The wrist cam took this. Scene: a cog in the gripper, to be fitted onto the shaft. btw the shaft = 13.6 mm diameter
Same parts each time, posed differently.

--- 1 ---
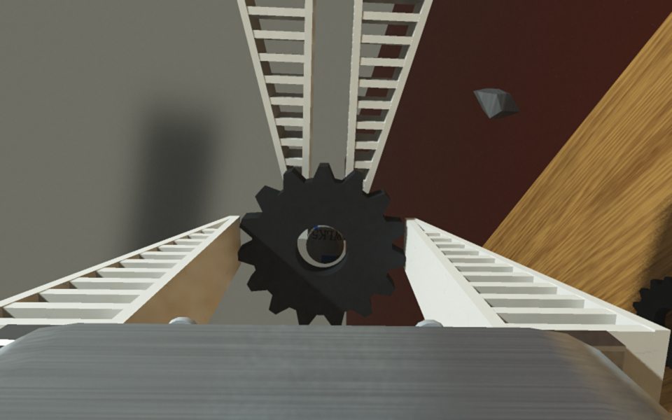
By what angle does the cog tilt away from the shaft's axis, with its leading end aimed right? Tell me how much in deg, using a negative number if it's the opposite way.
1
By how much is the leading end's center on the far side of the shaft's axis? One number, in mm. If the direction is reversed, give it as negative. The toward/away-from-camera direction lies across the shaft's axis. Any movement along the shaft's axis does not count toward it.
-2.6
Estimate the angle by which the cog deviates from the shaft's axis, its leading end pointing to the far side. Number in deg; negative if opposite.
-3
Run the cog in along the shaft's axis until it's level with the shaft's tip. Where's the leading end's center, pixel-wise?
(323, 239)

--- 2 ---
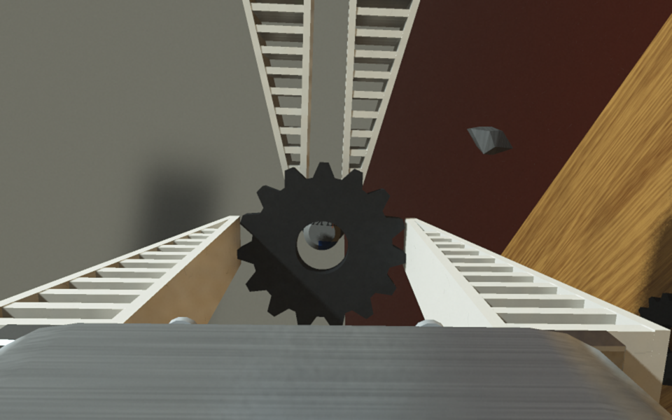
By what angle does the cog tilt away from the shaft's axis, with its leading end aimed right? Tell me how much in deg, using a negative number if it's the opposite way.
0
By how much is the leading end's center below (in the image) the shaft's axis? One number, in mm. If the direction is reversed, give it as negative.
2.8
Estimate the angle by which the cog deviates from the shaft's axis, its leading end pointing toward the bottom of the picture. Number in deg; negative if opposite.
0
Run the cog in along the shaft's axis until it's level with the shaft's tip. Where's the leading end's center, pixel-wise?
(323, 240)

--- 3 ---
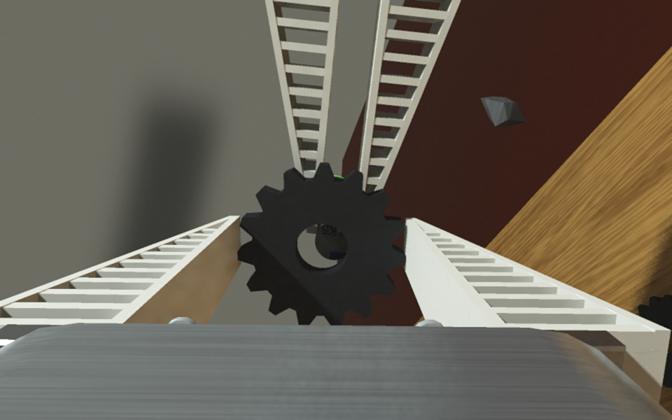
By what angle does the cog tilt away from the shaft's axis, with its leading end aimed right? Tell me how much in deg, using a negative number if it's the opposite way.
1
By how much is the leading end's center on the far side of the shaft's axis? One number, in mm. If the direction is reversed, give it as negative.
-0.3
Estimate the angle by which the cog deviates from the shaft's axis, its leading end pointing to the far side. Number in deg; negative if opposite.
0
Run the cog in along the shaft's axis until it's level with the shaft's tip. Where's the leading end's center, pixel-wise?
(322, 241)

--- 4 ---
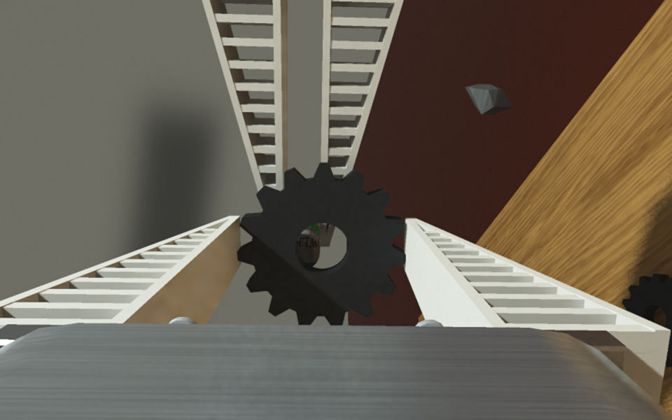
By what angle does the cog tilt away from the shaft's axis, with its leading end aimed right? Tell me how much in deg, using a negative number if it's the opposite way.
-1
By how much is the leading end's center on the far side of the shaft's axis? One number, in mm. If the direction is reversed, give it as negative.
-6.0
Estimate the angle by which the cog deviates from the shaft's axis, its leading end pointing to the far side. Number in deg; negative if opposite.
3
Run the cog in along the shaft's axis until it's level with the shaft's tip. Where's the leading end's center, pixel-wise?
(322, 240)

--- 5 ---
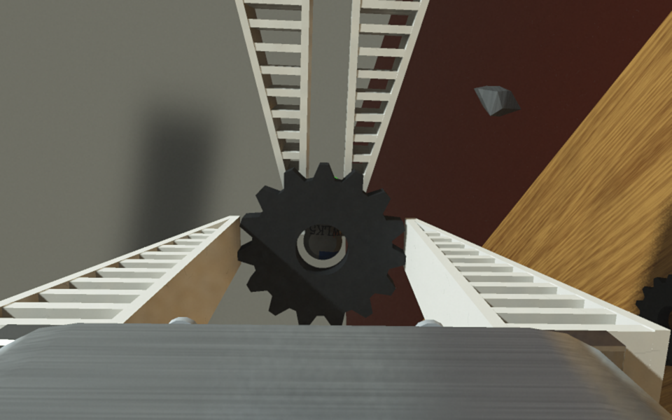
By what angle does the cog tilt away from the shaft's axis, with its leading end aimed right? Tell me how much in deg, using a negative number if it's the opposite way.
0
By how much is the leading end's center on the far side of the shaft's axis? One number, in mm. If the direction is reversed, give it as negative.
0.0
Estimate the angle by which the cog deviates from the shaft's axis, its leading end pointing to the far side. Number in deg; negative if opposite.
0
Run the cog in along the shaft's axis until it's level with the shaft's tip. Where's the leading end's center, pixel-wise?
(322, 242)

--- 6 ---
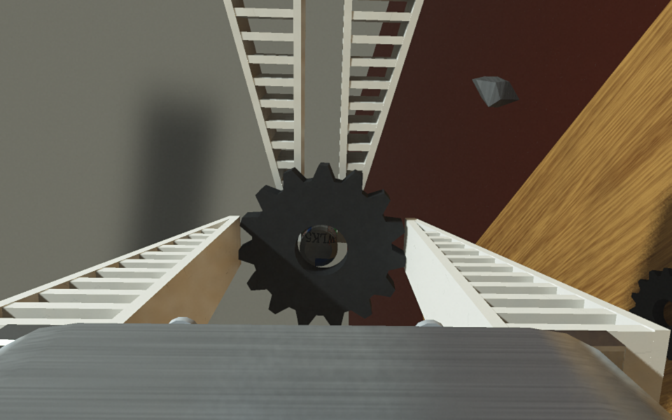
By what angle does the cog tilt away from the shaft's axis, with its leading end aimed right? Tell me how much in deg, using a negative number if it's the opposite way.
3
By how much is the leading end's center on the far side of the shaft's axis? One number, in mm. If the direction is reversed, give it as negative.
-3.6
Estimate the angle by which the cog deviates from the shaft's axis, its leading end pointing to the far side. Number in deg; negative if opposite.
0
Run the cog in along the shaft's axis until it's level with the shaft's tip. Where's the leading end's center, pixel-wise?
(323, 240)

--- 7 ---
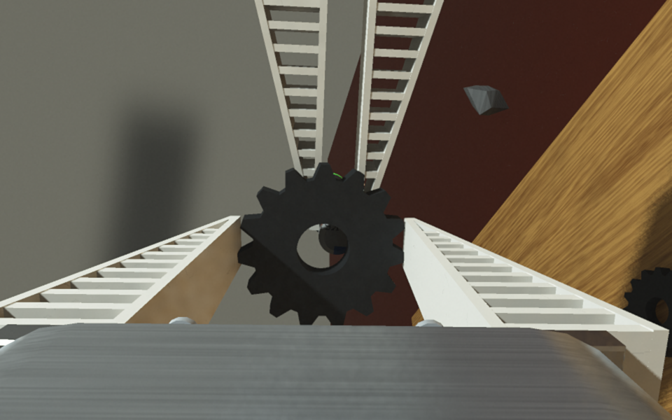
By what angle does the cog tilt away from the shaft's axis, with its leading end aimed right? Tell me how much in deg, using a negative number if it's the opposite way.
-4
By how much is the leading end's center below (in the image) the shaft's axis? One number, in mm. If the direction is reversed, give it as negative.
0.3
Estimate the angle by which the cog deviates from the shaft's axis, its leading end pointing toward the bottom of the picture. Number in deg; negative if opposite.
1
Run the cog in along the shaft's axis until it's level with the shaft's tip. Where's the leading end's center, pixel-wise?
(321, 239)

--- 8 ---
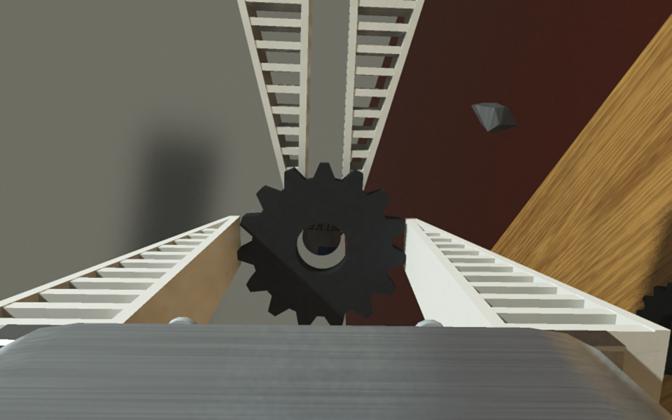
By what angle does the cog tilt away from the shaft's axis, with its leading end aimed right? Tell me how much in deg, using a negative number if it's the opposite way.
0
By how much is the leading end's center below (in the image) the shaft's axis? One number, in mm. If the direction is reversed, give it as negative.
1.6
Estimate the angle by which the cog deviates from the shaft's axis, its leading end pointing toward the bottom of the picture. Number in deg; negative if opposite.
0
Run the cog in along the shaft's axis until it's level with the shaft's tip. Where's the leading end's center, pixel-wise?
(322, 242)
